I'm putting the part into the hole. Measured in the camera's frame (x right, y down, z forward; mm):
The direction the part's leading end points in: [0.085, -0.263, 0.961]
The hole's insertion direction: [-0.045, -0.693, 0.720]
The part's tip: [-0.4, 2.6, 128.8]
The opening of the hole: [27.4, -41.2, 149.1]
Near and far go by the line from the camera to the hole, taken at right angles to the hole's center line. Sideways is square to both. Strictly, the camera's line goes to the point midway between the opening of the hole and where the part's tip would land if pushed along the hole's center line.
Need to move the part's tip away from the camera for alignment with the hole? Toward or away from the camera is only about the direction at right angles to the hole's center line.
no

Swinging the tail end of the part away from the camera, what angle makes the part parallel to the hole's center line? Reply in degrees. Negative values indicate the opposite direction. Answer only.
30

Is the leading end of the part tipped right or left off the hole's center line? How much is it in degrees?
1° right

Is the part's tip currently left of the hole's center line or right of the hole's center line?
left
